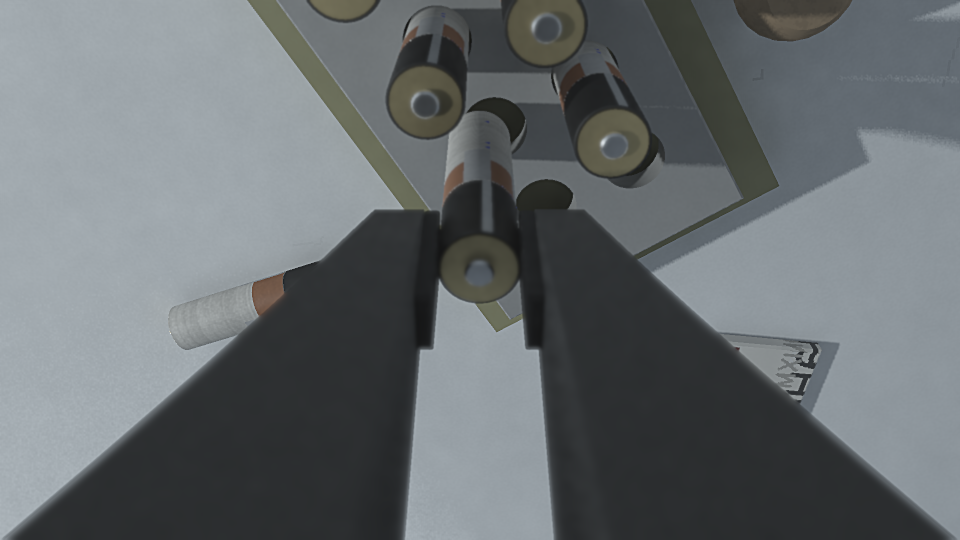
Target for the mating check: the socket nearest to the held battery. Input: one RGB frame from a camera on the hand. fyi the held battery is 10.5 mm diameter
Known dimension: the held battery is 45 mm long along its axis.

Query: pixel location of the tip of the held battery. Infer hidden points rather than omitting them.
(479,139)

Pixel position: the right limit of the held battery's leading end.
(508,138)

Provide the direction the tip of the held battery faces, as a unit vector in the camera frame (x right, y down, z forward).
[0.00, -0.51, 0.86]

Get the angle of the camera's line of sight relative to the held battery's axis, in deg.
21.1°

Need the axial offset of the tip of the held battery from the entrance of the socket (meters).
0.0042 m

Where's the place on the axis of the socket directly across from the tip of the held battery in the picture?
(494,137)

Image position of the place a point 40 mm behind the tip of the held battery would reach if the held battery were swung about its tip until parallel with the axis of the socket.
(479,250)

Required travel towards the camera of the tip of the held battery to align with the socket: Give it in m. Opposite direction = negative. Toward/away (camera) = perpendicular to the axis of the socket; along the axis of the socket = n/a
0.0003

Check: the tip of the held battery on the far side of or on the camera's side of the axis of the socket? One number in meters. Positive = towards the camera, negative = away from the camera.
-0.0003

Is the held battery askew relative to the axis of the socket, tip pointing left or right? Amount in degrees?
0.0°

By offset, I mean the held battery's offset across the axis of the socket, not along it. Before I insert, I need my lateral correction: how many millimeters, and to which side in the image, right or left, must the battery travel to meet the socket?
2.7 mm, right

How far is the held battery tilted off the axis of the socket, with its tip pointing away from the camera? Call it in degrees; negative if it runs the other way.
-0.6

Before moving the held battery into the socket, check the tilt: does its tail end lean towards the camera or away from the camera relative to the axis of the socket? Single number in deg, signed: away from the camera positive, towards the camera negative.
0.6
